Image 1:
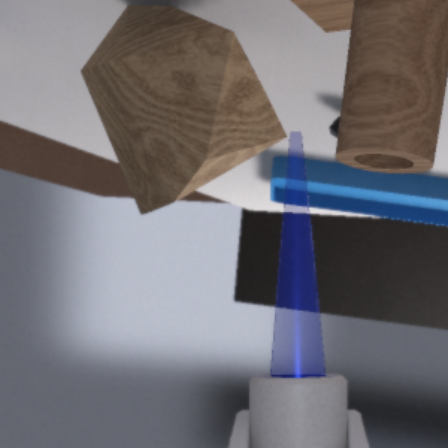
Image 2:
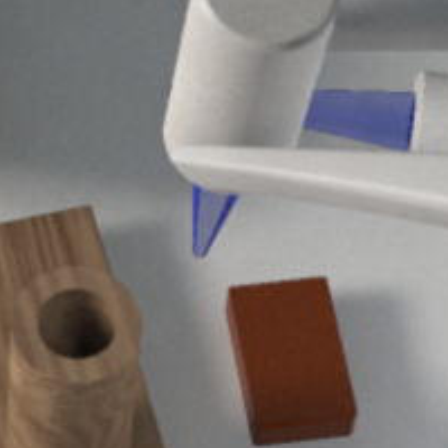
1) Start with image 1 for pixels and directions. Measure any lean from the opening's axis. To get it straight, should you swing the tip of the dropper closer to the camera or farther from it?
closer
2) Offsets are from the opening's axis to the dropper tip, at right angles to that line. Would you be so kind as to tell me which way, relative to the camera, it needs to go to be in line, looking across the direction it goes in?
Away from the camera
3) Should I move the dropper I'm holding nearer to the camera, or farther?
I should move it farther.
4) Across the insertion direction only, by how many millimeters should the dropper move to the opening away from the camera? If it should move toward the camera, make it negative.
+16.2 mm
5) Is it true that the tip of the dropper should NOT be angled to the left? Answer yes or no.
yes
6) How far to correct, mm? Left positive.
-18.8 mm
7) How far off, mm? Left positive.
18.8 mm
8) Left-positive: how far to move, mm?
-18.8 mm
